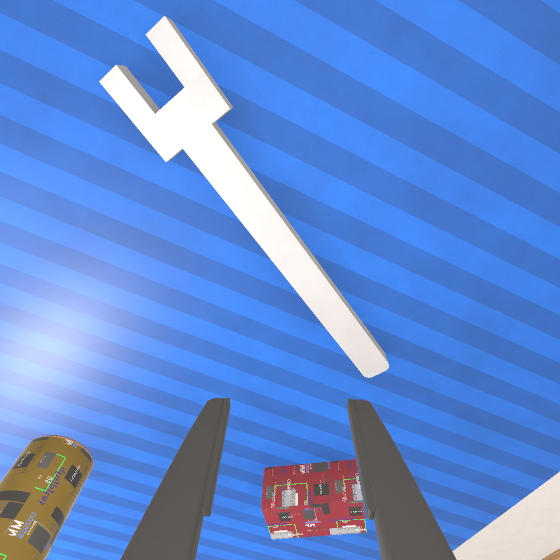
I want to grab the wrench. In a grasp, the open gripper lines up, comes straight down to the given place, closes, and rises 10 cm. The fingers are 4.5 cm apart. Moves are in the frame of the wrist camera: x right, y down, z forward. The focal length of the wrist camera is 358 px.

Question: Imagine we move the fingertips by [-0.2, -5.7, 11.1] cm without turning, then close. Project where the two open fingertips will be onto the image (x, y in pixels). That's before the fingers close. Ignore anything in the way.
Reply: [249, 265] and [314, 265]

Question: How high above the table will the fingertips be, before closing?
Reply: 1.0 cm

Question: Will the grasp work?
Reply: No

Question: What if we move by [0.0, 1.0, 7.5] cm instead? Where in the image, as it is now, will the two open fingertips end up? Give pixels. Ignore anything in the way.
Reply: [247, 375] and [323, 376]

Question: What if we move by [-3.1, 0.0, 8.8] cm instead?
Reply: [200, 354] and [271, 354]

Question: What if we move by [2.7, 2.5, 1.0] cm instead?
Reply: [297, 453] and [406, 455]

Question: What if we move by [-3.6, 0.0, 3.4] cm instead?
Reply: [164, 377] and [257, 378]

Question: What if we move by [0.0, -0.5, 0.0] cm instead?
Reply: [230, 388] and [347, 389]

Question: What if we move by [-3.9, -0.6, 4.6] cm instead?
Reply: [166, 359] and [253, 359]

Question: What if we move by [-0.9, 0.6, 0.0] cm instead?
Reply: [207, 417] and [324, 418]

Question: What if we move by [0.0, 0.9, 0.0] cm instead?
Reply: [230, 424] and [347, 425]
